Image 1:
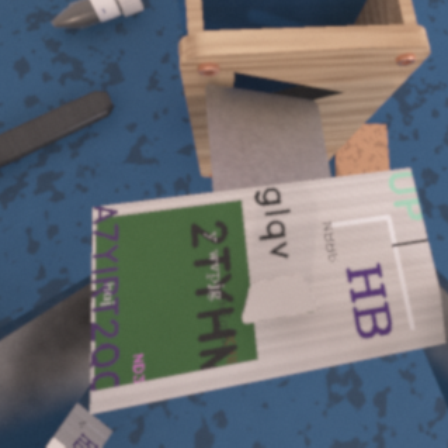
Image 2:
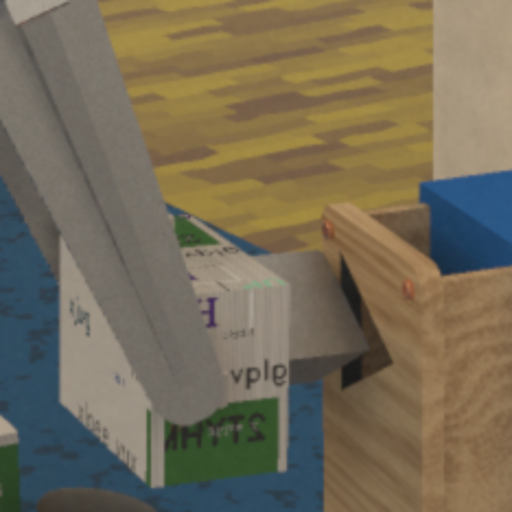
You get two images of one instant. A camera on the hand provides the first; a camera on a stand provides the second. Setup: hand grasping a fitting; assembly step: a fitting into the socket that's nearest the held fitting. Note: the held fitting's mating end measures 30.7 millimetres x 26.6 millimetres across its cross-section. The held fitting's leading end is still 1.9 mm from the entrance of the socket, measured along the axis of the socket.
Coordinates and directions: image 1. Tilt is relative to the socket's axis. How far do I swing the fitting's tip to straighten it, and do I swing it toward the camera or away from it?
3°, toward the camera
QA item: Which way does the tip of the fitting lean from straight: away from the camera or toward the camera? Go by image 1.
The tip leans 3° away from the camera.
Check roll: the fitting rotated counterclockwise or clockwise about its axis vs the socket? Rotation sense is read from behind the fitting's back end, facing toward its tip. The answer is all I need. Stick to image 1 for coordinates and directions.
counterclockwise
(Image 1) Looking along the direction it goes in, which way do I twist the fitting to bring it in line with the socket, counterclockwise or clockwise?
Twist it 2° clockwise.
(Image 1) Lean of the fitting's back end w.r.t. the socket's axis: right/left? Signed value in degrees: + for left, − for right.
-1
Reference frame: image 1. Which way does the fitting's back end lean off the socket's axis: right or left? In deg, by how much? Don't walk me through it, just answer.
1° right
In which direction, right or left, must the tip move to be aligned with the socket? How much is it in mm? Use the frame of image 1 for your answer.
6.3 mm right
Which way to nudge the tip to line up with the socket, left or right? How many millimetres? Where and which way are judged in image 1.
6.3 mm right
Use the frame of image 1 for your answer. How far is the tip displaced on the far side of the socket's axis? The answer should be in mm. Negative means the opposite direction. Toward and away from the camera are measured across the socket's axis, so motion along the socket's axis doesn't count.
-0.7
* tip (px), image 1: (246, 106)
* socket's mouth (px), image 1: (271, 97)
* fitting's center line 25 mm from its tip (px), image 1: (258, 209)
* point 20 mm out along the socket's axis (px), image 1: (280, 177)
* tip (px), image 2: (338, 326)
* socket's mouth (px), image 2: (358, 334)
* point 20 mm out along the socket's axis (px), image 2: (273, 347)
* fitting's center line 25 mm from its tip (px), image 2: (233, 338)
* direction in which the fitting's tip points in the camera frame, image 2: [0.93, -0.06, 0.36]
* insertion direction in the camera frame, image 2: [0.94, -0.11, 0.34]
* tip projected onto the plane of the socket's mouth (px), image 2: (346, 325)
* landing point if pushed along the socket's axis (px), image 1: (245, 99)
